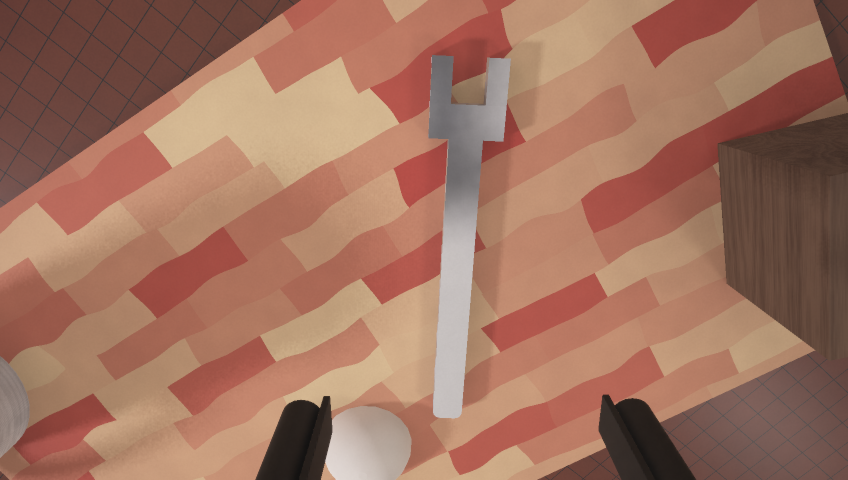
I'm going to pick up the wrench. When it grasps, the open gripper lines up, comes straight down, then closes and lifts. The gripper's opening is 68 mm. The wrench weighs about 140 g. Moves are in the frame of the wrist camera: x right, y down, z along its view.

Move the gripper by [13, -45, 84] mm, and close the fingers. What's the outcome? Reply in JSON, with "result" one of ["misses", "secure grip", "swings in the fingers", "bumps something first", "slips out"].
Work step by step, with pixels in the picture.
Open fingertips: [397, 237] and [563, 236]
Their height above the table: 4 mm
Way in: clear.
The fingers overlap it by 3 mm from their tips.
Width at the pads: 12 mm
Once gripped, the pads press on it head-on.
Weight: about 140 g
Center of mass: [458, 238], 1 mm horizontally from the middle of where it's gripped
The pads can hold that.
Answer: {"result": "secure grip"}
